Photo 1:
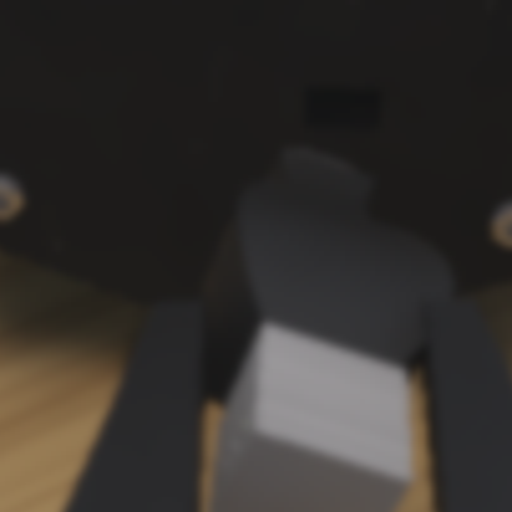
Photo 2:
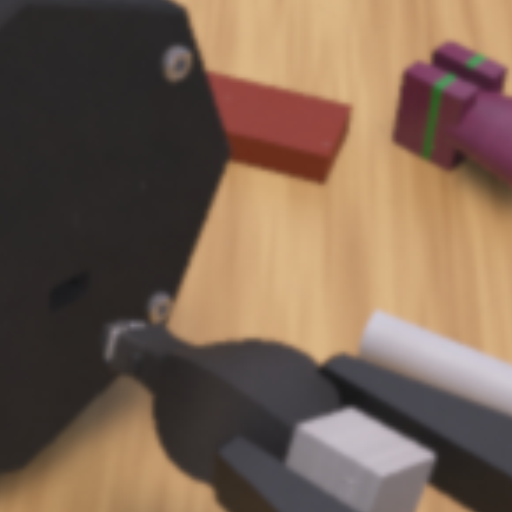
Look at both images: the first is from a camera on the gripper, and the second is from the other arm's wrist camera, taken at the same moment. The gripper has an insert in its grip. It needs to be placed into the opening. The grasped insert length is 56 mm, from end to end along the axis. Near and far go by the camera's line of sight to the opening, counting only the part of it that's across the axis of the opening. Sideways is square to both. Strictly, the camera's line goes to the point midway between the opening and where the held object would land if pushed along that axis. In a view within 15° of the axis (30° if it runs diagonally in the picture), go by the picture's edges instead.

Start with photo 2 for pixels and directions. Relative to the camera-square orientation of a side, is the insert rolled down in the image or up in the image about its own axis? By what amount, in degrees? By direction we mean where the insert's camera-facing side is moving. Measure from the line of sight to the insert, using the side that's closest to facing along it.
Unclear from this view: probably between 21.0° down and 50.0° down. A closer look or another angle would help.
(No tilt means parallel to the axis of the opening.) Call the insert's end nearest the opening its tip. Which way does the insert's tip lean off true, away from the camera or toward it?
Away
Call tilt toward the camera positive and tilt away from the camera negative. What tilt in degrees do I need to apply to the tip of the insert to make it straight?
+2.8°
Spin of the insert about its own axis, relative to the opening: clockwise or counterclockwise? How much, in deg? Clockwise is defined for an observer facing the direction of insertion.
19.7° clockwise
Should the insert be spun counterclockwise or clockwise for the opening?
Counterclockwise
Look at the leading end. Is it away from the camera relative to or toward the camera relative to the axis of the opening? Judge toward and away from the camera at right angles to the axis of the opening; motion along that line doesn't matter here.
Toward
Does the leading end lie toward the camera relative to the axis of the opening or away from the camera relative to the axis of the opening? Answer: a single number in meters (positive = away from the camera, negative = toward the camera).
-0.0016
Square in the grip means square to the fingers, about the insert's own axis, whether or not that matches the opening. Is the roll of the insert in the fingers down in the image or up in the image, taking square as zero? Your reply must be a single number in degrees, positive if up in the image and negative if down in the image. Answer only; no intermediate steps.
21.4
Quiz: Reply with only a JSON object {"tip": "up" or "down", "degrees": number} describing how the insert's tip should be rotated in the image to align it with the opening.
{"tip": "up", "degrees": 5.2}
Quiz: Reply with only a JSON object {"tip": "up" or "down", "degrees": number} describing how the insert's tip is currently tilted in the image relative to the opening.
{"tip": "down", "degrees": 5.2}
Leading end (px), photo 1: [319, 165]
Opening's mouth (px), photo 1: [342, 108]
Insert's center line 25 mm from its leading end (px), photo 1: [314, 298]
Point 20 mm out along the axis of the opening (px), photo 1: [331, 218]
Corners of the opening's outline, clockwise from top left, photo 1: [303, 86], [382, 89], [380, 130], [302, 126]
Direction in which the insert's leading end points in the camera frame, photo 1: [0.07, -0.56, 0.83]
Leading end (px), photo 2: [111, 331]
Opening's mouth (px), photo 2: [70, 291]
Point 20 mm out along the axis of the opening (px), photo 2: [156, 356]
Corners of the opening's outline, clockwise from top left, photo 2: [50, 289], [90, 267], [89, 293], [49, 314]
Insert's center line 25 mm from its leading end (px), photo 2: [230, 403]
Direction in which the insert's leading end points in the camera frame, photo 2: [-0.66, -0.40, 0.63]
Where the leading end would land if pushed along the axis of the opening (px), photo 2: [61, 293]
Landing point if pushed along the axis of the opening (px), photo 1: [325, 103]
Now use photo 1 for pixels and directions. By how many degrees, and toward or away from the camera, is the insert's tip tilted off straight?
5.6 degrees, away from the camera.
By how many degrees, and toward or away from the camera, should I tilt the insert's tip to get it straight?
5.6 degrees, toward the camera.
